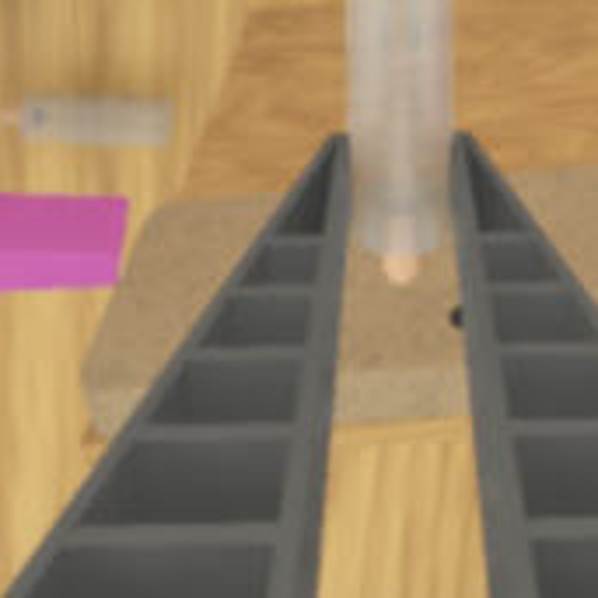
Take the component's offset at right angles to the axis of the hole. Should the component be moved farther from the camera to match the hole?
Yes
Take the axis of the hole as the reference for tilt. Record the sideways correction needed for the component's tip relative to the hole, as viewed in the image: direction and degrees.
Right, 6°
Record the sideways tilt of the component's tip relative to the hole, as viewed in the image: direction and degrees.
Left, 6°
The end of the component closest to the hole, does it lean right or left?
It leans left.
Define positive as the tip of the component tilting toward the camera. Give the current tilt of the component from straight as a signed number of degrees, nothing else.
6
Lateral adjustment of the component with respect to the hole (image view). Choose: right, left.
Right
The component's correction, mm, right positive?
8.7 mm
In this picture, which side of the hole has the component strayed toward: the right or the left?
It has strayed toward the left.
